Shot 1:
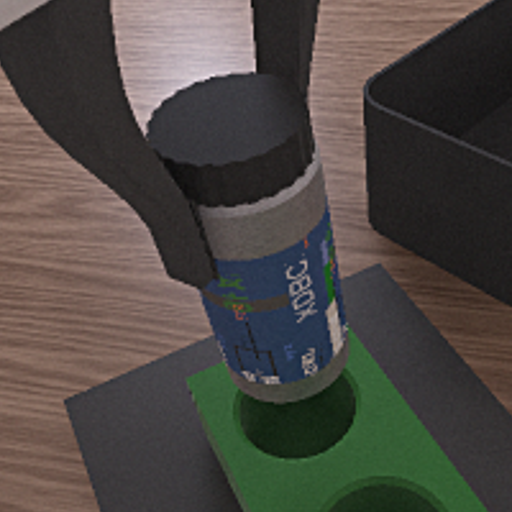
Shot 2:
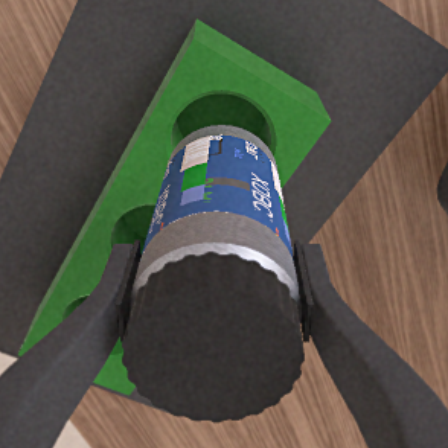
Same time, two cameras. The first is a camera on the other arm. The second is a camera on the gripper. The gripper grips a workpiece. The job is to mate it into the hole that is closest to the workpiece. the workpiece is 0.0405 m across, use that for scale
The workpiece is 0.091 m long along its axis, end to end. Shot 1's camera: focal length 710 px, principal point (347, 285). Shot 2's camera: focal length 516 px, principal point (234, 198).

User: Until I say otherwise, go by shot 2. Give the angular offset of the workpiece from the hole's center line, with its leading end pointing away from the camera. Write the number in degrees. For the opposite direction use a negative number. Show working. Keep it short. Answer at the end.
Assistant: If it were straight, the workpiece would be seen about 27° from end-on
It's seen about 25° from end-on
Its back end leans 27 - 25 = 2° toward the camera, so its leading end points away from the camera
Final answer: 2
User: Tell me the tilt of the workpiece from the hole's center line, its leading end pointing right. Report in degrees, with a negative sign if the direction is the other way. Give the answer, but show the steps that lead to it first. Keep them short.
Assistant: Leading end at (222, 175)
50 mm back along its center line: (218, 251)
If it were straight, that would be at (223, 256)
The difference has a component of 5.1 px left
At about 3.54 px/mm, that's 5.1 / 3.54 = 1.4 mm
Its back end leans asin(1.4 / 50) = 2° that way, so its leading end points right
Final answer: 2
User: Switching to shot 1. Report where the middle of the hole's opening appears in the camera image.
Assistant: (297, 403)
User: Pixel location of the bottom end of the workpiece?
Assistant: (288, 354)
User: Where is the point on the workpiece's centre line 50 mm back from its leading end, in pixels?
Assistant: (260, 243)
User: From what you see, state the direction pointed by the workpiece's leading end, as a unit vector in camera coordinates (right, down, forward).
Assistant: [0.10, 0.68, 0.72]
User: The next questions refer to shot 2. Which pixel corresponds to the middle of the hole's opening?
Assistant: (221, 144)
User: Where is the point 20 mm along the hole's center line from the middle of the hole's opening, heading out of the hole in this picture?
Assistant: (221, 165)
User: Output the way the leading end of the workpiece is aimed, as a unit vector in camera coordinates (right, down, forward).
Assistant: [0.00, -0.46, 0.89]
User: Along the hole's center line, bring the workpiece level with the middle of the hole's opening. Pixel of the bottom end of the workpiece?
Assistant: (221, 144)
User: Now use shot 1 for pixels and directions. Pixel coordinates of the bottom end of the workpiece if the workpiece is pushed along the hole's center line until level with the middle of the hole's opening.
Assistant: (297, 403)
